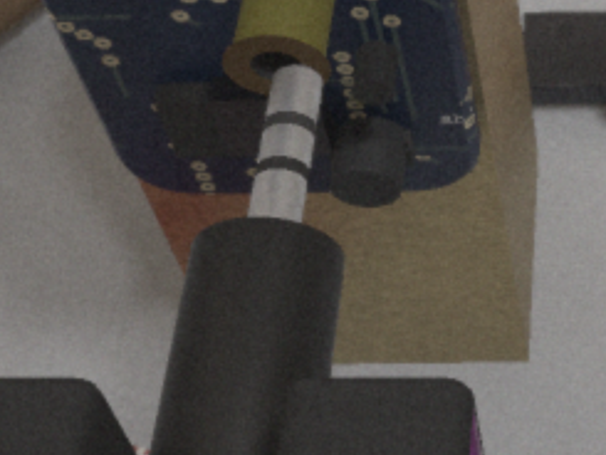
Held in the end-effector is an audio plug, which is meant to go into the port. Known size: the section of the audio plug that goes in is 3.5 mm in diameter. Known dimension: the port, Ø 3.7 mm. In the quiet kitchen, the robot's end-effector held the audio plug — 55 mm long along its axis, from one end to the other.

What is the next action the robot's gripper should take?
Shift the audio plug 1.6 mm left. Then push it straight in.

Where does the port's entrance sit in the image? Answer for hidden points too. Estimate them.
(276, 66)

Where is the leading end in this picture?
(298, 74)

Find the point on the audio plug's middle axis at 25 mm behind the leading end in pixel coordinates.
(240, 424)

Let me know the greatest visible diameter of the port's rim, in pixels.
53 px

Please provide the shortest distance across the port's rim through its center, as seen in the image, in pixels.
29 px

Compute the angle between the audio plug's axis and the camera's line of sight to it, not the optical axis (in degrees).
56°

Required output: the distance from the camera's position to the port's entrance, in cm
11.8 cm

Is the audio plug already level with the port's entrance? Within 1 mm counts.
Yes

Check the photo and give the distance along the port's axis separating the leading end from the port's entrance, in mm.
0.2 mm

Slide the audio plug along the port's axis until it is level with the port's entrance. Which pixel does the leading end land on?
(299, 72)

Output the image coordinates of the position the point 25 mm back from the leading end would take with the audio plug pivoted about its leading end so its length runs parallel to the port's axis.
(238, 426)
